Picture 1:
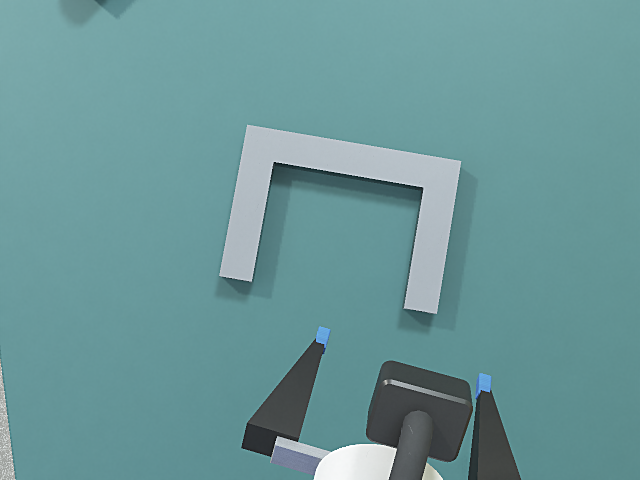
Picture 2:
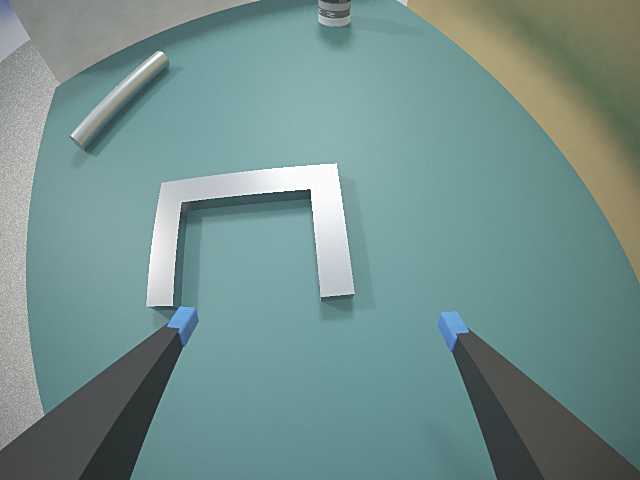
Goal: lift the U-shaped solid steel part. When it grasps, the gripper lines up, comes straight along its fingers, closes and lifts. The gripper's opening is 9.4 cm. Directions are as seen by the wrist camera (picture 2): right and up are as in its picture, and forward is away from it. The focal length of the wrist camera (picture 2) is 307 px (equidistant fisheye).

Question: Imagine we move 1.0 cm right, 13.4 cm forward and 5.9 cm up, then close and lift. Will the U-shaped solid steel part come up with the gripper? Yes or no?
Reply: No
